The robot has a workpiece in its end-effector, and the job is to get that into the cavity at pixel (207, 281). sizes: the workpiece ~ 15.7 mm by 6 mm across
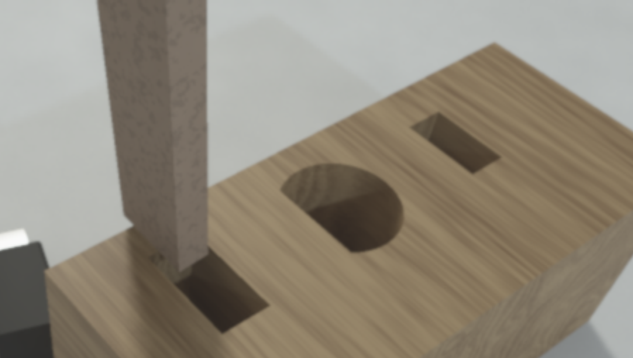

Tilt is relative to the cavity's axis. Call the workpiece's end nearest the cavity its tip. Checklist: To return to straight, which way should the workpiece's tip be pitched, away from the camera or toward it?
The tip should be pitched 4° toward the camera.
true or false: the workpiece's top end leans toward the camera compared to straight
true
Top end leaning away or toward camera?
toward
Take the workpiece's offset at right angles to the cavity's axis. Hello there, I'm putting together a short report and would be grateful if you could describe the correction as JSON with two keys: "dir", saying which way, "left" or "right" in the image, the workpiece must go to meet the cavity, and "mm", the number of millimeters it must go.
{"dir": "right", "mm": 7.7}
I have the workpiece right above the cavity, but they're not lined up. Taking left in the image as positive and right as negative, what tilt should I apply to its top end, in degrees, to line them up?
-4°
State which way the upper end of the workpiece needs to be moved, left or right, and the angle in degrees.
Right, 4 degrees
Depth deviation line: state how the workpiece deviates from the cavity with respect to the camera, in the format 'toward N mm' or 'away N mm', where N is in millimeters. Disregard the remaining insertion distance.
away 8.9 mm
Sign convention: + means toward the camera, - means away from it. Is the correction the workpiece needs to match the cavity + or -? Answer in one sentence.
The correction is +.
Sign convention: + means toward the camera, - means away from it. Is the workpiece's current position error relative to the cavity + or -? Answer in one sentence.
The error is -.
